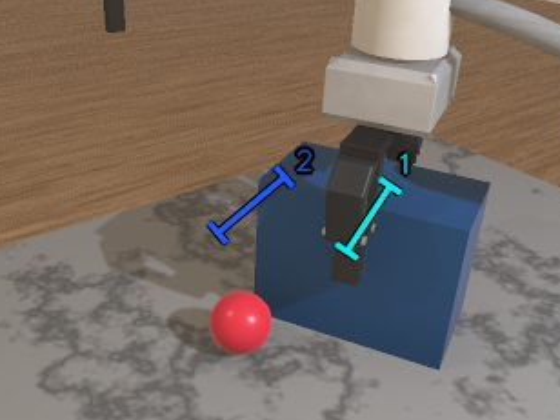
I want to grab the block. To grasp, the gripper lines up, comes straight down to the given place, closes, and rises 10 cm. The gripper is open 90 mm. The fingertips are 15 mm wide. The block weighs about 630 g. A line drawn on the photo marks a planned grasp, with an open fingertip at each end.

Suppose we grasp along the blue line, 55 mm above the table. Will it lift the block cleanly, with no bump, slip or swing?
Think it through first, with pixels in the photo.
Open fingertips: [217, 232] and [284, 176]
Way in: clear.
Between the pads: nothing. They close 11 mm to the side of it.
Answer: No
